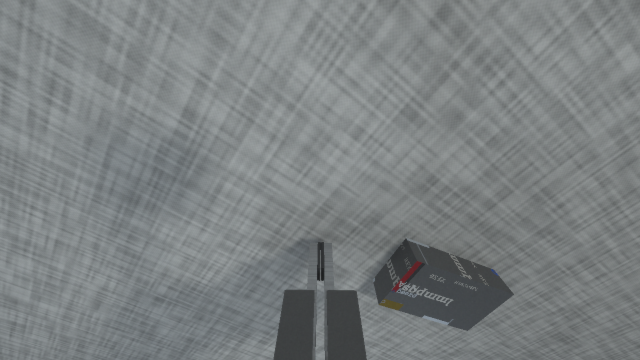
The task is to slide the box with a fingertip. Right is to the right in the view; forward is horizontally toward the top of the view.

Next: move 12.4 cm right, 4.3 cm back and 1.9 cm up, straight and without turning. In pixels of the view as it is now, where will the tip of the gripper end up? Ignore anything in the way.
[506, 318]

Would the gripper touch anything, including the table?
Yes.

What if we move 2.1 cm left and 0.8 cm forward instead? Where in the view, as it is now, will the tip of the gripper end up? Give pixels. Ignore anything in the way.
[287, 238]

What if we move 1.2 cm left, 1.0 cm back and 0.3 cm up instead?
[302, 262]
